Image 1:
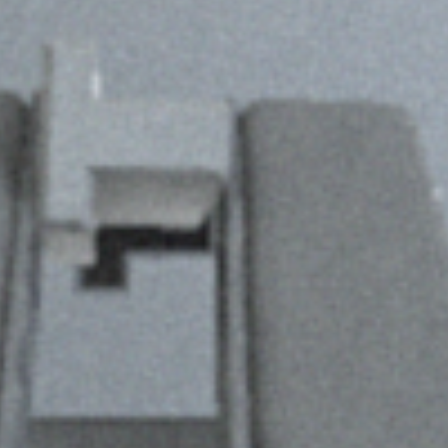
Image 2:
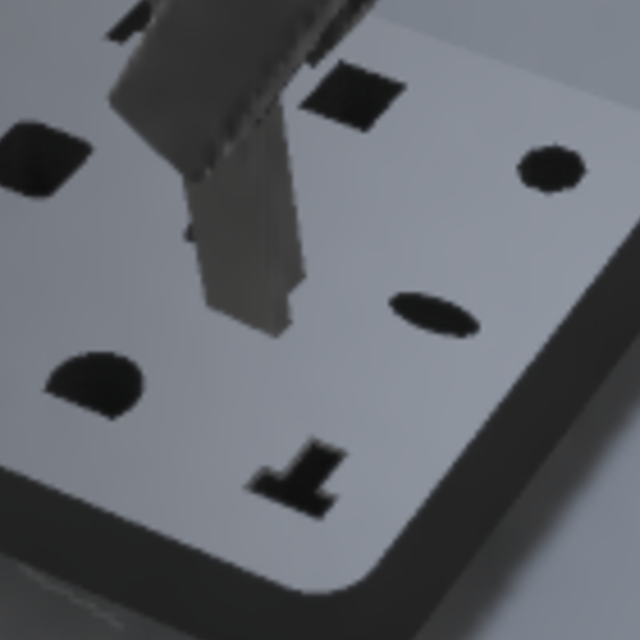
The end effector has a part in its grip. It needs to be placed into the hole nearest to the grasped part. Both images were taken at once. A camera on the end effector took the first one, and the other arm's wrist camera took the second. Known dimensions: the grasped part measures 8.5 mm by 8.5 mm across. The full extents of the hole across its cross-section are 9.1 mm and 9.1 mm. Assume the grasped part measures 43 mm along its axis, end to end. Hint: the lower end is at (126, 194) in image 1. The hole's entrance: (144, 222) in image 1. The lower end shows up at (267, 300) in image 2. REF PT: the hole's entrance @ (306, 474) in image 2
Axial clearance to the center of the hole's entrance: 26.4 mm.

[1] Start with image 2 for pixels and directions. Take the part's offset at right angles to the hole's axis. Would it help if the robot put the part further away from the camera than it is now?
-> Yes

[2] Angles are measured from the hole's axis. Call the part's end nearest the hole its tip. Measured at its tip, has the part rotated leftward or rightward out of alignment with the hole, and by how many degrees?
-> Leftward, 2°

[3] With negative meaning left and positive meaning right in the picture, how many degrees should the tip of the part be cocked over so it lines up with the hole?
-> 2°

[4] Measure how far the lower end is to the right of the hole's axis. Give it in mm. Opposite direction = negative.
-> -0.3
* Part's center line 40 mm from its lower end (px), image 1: (134, 142)
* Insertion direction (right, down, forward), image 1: [0.03, 0.10, 0.99]
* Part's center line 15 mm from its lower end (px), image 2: (248, 180)
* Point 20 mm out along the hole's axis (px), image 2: (278, 338)
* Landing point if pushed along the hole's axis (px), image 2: (304, 483)
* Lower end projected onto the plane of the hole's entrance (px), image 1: (127, 230)
